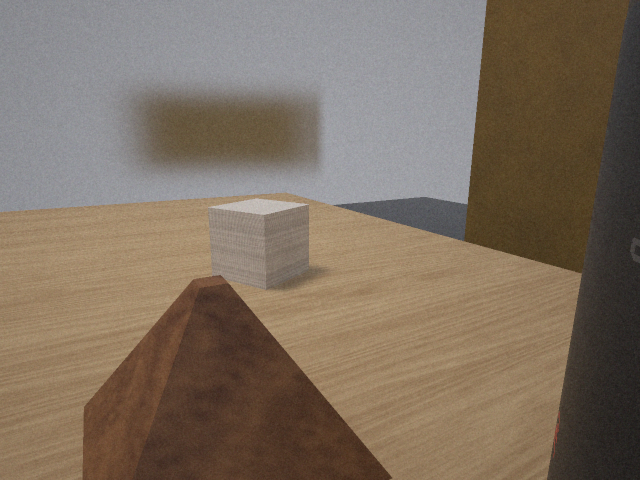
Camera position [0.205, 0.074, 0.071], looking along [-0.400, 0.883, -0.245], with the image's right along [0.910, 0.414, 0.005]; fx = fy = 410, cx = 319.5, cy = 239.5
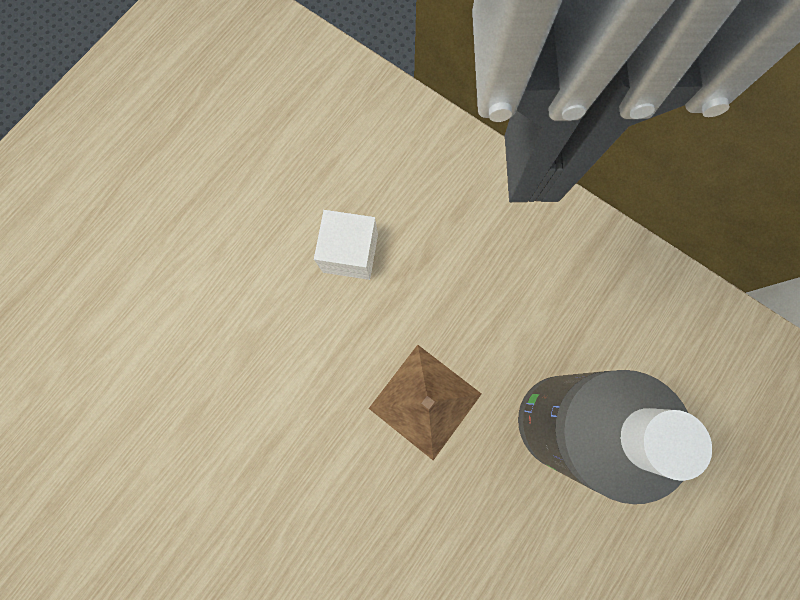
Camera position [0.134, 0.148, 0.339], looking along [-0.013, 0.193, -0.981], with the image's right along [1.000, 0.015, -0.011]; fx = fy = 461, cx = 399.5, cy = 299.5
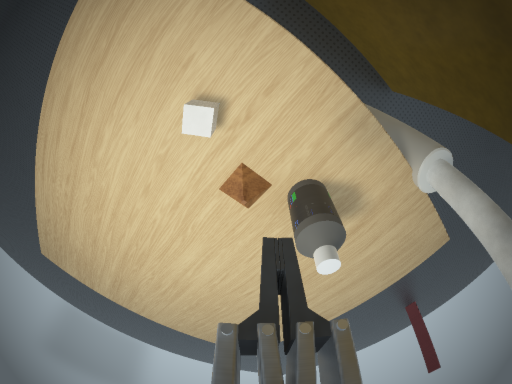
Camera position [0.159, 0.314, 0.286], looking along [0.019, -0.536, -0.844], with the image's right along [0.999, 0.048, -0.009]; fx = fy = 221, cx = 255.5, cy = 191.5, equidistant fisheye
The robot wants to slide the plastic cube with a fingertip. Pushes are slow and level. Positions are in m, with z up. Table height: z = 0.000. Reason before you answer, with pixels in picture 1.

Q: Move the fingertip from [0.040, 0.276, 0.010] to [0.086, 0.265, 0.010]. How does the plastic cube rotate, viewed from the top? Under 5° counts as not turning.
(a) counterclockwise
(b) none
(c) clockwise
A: Center of mass: [260, 240]
Path: [215, 235] to [267, 247]
Looking along the push, its line passes 0.013 m left of the center of mass.
Pushing on the left turns it clockwise.
Answer: c
